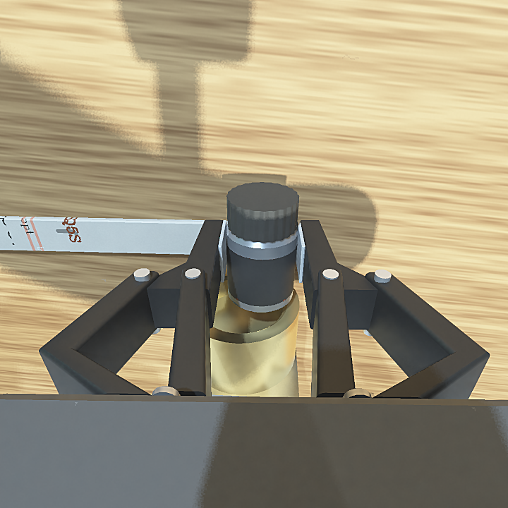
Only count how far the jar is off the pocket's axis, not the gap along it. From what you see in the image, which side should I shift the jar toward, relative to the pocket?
The left
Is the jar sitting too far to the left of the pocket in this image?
No
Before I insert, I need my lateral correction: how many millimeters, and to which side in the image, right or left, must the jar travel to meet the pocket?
8 mm, left
